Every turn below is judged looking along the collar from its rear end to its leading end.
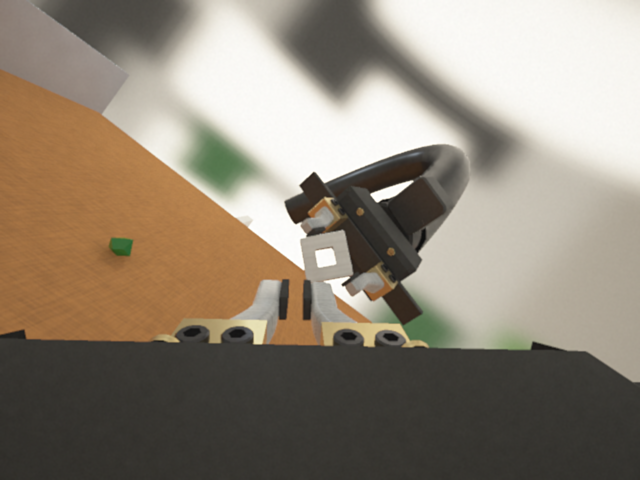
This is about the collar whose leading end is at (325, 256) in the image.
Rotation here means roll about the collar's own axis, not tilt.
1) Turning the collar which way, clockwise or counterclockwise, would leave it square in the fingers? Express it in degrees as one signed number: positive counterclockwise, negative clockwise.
-25
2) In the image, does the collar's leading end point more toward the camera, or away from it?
toward
